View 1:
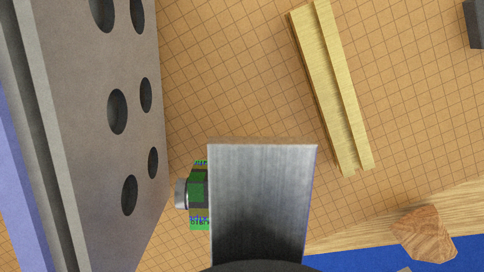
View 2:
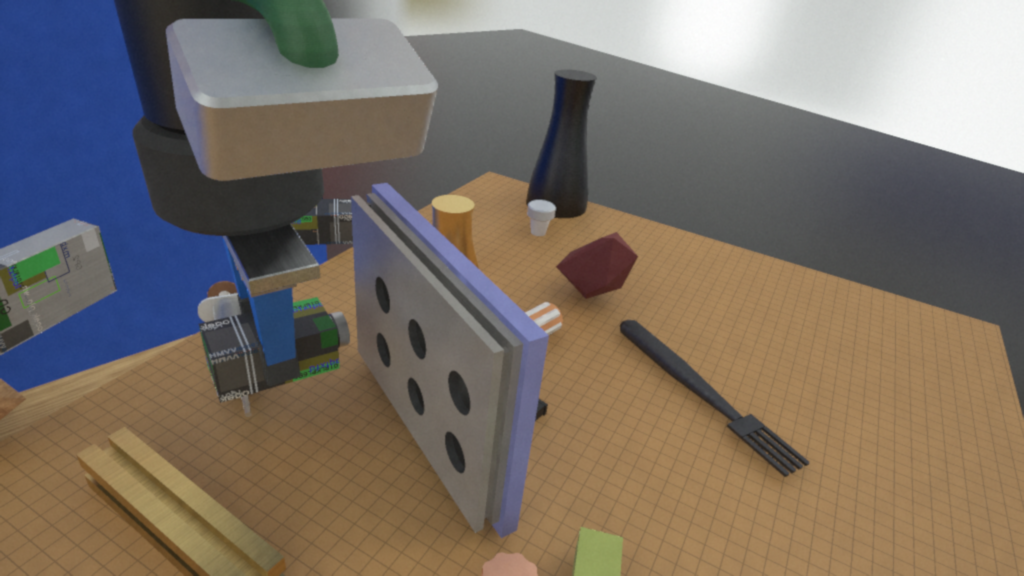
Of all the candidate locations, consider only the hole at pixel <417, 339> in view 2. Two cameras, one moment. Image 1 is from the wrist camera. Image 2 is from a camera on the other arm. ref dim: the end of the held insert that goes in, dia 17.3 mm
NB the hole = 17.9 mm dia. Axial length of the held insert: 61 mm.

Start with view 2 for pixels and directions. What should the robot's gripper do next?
Shift the held insert 13.5 mm down in the image and 54.4 mm towards the camera. Then push it straight in.
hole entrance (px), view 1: (118, 111)
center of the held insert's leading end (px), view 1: (177, 193)
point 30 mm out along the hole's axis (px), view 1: (195, 113)
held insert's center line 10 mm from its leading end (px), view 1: (196, 193)
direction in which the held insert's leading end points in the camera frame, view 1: [-1.00, -0.02, -0.01]
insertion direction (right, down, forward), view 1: [-1.00, -0.02, -0.01]
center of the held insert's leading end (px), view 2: (344, 328)
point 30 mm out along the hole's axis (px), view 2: (348, 358)
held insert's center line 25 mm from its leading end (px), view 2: (292, 341)
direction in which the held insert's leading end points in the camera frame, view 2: [0.84, -0.22, 0.49]
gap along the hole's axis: 14.8 mm
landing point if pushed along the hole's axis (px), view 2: (372, 320)
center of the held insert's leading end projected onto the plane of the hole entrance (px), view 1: (150, 192)

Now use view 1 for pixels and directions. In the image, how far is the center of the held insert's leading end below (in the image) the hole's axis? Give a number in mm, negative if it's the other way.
36.0

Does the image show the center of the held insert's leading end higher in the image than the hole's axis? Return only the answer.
no
